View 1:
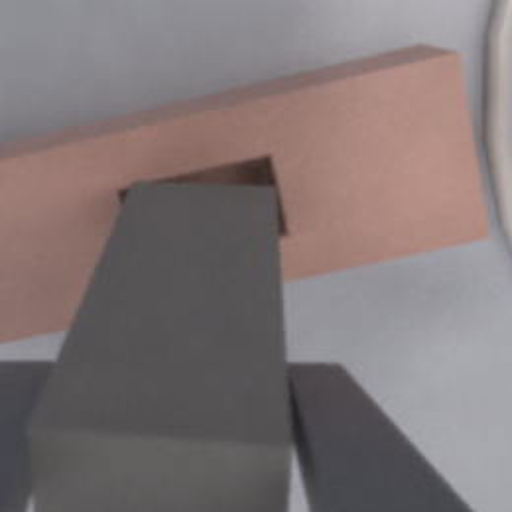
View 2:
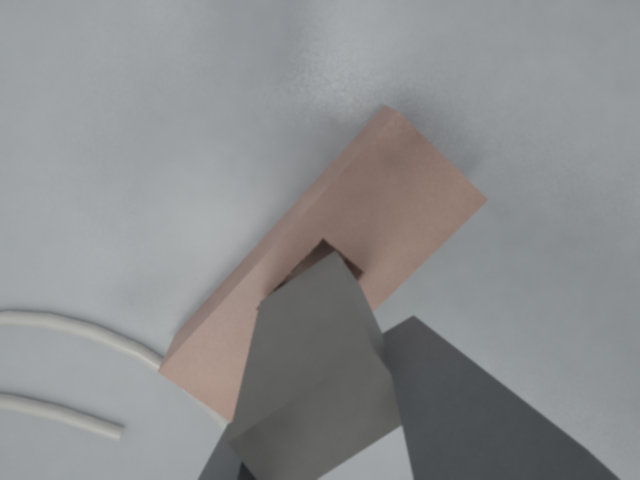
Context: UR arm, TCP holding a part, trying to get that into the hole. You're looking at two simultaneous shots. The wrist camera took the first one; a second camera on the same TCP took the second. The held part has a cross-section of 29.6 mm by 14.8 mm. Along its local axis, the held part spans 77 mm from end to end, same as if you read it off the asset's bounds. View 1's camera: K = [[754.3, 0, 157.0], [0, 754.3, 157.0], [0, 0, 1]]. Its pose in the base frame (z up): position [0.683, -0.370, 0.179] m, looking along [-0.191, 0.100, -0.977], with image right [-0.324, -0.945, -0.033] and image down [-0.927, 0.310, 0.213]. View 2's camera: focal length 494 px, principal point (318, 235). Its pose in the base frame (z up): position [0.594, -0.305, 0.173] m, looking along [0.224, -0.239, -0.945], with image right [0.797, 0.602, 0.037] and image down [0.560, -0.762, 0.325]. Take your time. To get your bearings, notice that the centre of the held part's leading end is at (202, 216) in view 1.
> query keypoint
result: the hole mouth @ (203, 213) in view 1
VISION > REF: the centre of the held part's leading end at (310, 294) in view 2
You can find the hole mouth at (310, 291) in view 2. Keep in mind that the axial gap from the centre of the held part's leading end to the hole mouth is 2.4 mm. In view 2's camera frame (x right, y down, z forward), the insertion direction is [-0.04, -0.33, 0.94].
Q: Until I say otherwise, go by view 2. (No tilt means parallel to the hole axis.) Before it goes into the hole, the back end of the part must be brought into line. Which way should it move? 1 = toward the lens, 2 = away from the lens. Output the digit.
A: 2

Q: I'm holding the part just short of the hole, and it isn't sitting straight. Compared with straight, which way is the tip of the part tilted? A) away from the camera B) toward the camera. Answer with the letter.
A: A

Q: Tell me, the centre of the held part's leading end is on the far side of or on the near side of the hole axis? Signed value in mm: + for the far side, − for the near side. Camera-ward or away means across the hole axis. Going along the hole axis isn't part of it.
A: -0.2

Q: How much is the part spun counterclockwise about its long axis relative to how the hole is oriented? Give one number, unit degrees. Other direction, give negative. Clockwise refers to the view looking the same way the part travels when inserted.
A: -14

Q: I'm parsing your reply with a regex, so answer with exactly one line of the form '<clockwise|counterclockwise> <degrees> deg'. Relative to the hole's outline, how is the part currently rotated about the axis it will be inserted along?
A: clockwise 14 deg
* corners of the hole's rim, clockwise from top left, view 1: (119, 191), (269, 156), (287, 234), (140, 267)
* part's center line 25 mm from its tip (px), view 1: (193, 272)
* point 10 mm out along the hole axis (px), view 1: (205, 227)
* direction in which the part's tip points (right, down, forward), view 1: [0.12, -0.33, 0.94]
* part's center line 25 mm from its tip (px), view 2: (313, 320)
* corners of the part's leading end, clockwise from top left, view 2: (260, 301), (335, 250), (361, 286), (286, 336)
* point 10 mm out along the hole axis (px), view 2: (310, 305)
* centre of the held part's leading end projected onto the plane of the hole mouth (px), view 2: (310, 290)
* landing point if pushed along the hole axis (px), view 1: (202, 213)
